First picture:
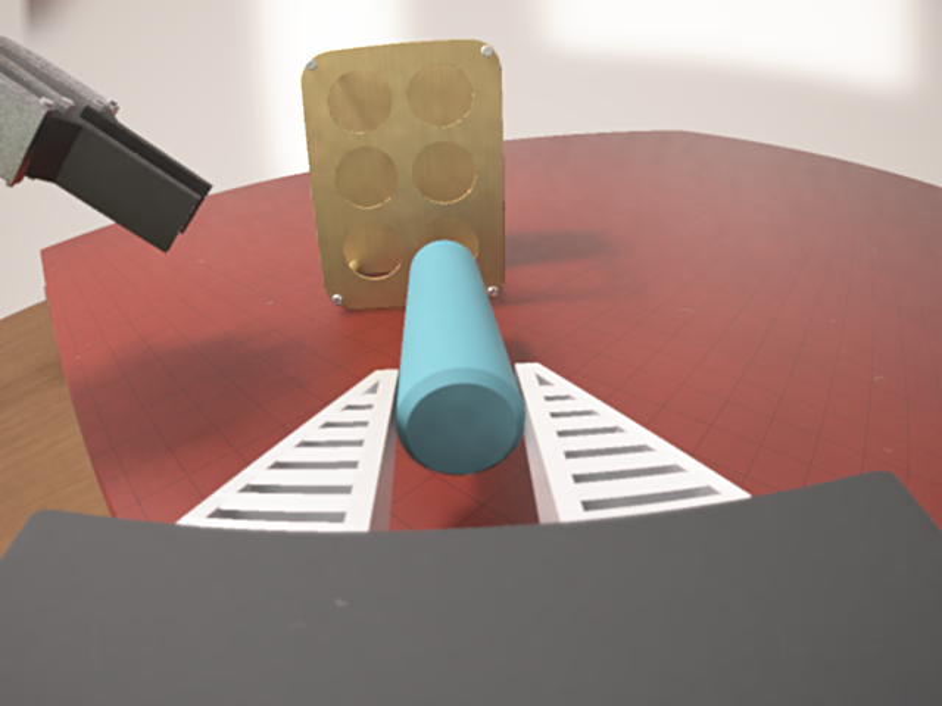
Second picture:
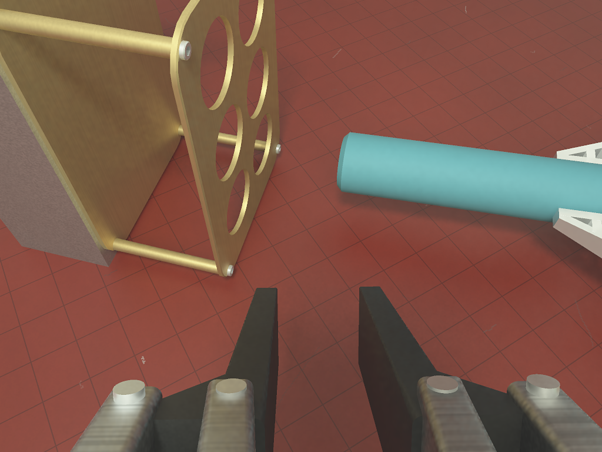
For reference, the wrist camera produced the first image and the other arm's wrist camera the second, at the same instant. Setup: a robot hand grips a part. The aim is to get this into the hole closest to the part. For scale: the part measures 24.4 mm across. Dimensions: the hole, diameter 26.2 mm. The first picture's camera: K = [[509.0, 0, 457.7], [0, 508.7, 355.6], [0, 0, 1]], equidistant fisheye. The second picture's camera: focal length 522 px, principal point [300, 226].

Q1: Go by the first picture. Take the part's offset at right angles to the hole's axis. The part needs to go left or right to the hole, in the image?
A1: Right
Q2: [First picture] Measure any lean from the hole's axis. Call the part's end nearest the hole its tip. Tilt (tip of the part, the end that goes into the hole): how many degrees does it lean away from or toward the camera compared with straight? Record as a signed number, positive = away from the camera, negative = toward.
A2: 3°
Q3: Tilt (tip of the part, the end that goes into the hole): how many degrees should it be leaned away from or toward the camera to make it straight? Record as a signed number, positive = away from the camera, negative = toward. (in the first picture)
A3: -3°
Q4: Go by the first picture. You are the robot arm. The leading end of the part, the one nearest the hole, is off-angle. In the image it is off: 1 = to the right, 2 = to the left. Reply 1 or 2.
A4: 2
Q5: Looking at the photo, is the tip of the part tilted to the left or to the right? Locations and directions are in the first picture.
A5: To the left.
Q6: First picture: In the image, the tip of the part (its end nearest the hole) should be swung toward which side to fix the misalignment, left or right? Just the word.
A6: right
